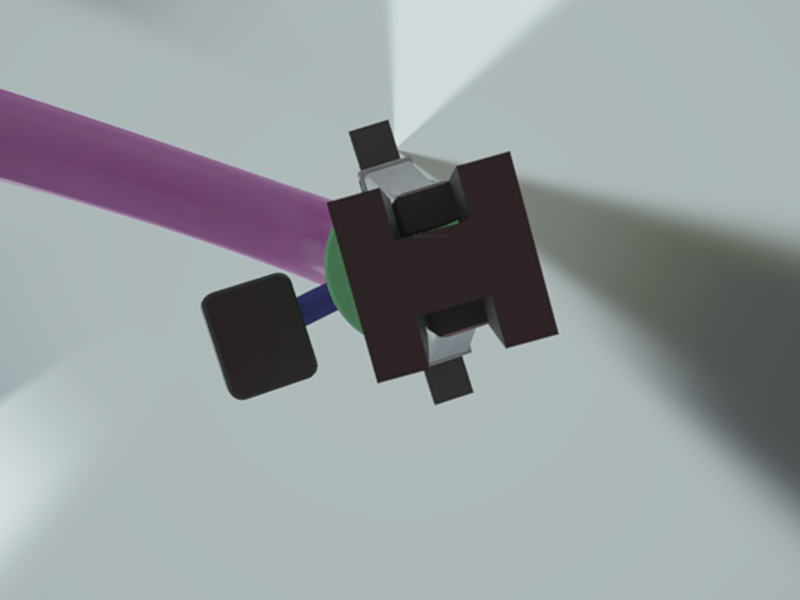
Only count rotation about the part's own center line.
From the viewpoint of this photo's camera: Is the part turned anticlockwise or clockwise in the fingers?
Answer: Clockwise
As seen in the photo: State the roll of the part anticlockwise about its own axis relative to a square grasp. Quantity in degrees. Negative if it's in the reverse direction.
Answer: -2
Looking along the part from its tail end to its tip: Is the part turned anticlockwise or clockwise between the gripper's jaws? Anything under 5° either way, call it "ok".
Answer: ok
